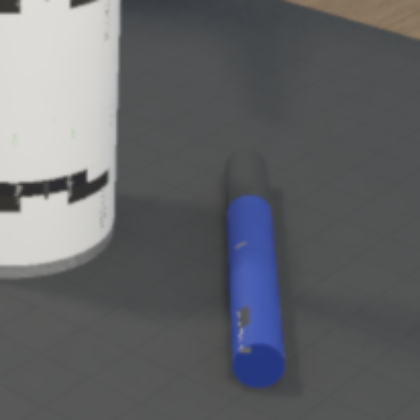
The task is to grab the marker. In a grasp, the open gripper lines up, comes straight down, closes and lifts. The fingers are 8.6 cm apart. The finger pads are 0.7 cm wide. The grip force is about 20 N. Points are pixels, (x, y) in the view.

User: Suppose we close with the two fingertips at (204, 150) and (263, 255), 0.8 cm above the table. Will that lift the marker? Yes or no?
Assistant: No
